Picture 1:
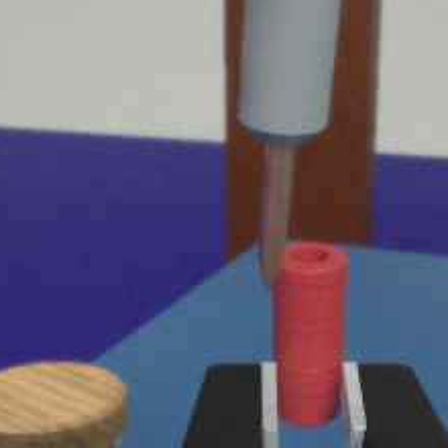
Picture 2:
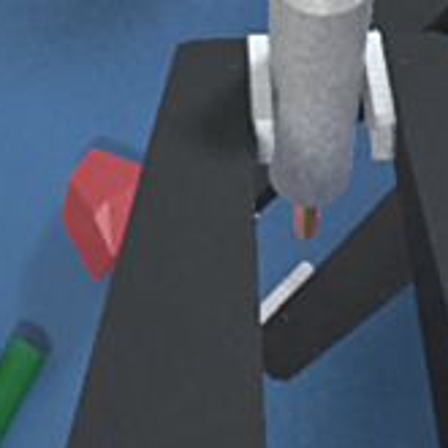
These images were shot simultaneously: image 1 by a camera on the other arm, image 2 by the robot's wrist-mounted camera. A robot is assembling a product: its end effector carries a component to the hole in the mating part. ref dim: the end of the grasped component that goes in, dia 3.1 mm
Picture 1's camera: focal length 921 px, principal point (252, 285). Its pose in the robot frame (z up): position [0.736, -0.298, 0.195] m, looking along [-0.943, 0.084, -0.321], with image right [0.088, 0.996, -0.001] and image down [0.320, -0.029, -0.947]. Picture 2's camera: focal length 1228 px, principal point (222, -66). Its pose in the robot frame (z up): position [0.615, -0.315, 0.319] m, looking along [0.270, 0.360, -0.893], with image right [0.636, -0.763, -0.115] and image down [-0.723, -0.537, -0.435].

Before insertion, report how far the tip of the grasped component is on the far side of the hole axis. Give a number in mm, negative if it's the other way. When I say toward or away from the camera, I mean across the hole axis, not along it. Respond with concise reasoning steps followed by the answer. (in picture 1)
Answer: Picture 1: tip at (268, 292), hole at (309, 255)
Picture 2: tip at (304, 240), hole at (195, 291)
Let g be the gap along the axis, d the offset away from picture 1's camera, and s the offset to the right in picture 1
s ≈ -5.0 mm
In picture 1 it looks -4.4 mm out along the axis: 0.92 g + 0.4 d + 0.01 s = -4.4
In picture 2 it looks 14.9 mm across the axis (right is positive): -0.85 d - 0.52 s = 14.9
Solving: g = 1.6 mm, d = -14.5 mm
So: -14.5
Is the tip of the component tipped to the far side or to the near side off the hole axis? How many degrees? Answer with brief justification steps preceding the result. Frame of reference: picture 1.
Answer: If it were straight, the component would be seen about 64° from end-on
It's seen about 60° from end-on
Its tail end leans 64 - 60 = 4° to the near side, so its tip points to the far side
So: far side, 4°
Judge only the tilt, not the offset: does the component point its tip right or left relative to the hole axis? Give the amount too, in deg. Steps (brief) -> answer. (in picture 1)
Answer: Tip at (268, 292)
30 mm back along its center line: (289, 34)
If it were straight, that would be at (268, 29)
The difference has a component of 21.8 px right
At about 9.86 px/mm, that's 21.8 / 9.86 = 2.2 mm
Its tail end leans asin(2.2 / 30) = 4° that way, so its tip points left
So: left, 4°
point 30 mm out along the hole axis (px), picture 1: (314, 20)
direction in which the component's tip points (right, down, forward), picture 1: [-0.06, 0.87, 0.49]
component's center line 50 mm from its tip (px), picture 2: (318, 36)
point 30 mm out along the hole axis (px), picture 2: (182, 218)
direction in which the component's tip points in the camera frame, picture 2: [0.03, 0.59, 0.81]
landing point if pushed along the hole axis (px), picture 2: (303, 244)
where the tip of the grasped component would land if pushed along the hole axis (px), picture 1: (268, 304)
